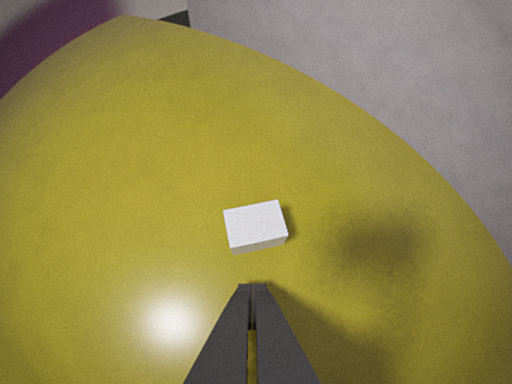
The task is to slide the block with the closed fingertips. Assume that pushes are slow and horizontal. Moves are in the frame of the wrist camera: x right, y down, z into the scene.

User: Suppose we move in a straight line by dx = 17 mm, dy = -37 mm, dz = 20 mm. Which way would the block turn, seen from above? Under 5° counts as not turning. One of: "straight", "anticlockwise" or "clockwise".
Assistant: anticlockwise

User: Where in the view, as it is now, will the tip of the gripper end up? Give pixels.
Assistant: (278, 221)

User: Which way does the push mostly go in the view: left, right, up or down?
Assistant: up

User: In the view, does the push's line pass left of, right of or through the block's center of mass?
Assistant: Right of it
